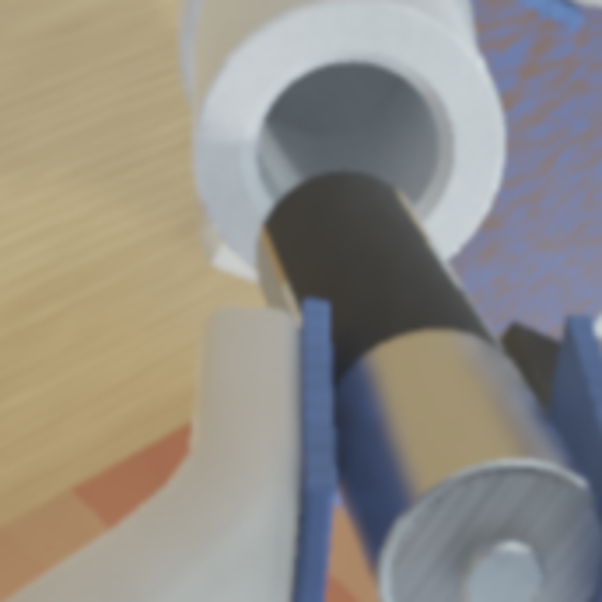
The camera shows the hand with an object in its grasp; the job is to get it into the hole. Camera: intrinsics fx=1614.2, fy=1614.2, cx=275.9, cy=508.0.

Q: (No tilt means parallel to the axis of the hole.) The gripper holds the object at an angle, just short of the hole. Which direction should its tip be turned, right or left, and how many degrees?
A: Right, 7 degrees
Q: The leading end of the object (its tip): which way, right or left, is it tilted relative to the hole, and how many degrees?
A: Left, 7°
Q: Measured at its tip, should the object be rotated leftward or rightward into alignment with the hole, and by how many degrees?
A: Rightward, 7°
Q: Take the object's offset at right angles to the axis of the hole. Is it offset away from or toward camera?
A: Away
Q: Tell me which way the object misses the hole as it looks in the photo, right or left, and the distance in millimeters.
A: Left, 2.4 millimeters
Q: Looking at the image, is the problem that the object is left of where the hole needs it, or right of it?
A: It's left of it.
